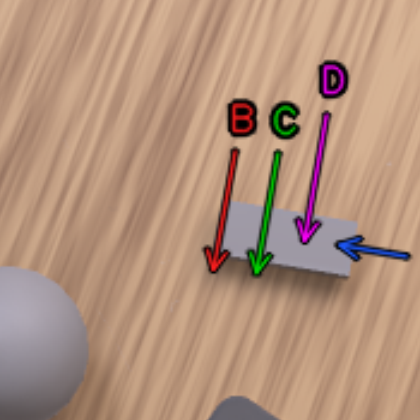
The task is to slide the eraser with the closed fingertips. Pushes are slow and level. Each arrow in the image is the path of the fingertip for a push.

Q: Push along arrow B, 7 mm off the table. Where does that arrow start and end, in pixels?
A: From (235, 151) to (213, 270)

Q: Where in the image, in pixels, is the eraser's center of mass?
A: (285, 239)

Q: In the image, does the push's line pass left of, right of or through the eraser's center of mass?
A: Left of it

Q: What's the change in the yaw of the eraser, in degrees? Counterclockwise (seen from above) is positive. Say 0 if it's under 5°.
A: 49
